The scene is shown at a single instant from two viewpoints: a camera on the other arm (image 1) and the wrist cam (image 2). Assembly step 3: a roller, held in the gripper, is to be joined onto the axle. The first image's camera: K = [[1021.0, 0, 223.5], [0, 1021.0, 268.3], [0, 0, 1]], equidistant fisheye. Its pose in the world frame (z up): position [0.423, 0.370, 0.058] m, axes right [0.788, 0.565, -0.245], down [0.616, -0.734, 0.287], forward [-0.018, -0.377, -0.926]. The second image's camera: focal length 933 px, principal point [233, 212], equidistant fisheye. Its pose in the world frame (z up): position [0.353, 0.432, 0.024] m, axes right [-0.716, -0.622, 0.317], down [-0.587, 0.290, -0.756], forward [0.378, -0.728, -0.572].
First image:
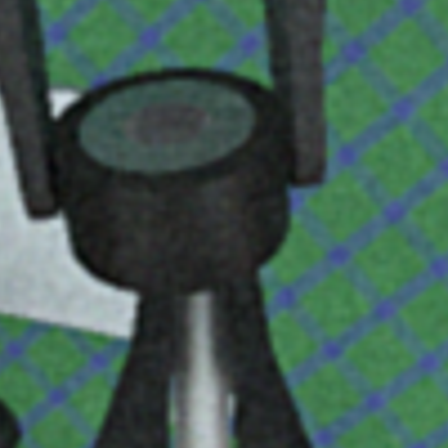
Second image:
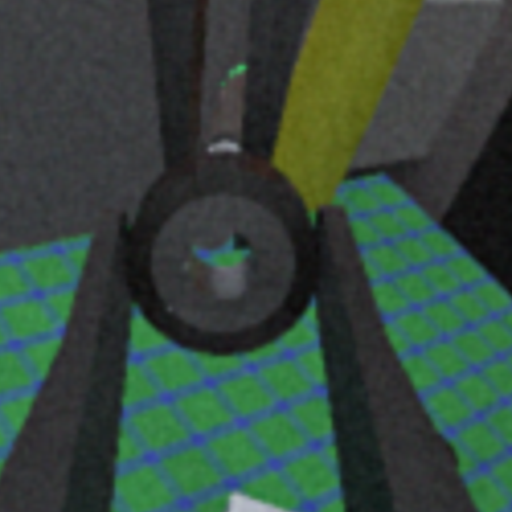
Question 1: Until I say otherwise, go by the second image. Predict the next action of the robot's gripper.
Swing the roller's tail end 3 deg to the left and 4 deg away from the viewer, pivoting on its leading end. Shift the roller 2.8 mm to the left. Then push it straight on.
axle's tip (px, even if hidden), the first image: [198, 241]
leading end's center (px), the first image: [179, 228]
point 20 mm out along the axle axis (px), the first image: [196, 109]
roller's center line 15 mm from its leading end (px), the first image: [167, 134]
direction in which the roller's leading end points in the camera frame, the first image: [0.07, 0.77, 0.63]
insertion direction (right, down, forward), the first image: [0.00, 0.82, 0.58]
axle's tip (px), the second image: [208, 226]
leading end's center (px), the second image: [222, 236]
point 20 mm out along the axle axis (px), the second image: [197, 267]
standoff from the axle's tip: 1.5 mm
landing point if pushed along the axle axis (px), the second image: [223, 233]
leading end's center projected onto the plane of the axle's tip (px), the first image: [179, 237]
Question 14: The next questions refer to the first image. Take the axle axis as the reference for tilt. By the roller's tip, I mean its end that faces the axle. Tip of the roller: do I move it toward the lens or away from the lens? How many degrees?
Toward the lens, 4°
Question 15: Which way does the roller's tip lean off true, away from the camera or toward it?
Away
